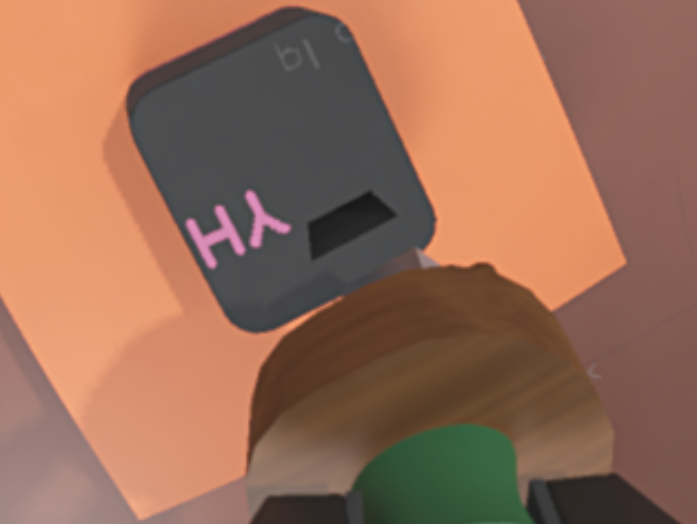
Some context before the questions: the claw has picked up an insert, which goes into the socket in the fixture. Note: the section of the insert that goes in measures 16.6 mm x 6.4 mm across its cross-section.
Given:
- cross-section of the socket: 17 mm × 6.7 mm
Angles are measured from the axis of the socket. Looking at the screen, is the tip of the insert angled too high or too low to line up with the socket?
Too high
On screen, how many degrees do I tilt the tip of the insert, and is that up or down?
7°, down
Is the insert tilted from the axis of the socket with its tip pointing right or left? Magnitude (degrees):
11° right
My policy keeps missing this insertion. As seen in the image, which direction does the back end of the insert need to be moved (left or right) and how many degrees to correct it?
Right, 11 degrees
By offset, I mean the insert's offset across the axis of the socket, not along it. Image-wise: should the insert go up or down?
Up
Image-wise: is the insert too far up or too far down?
Too far down
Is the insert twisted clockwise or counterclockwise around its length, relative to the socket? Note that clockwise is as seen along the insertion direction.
Counterclockwise
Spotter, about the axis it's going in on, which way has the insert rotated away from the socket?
Counterclockwise
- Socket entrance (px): (347, 222)
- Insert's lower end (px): (390, 282)
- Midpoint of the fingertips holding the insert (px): (443, 505)
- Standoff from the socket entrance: 29 mm
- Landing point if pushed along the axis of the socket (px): (341, 229)
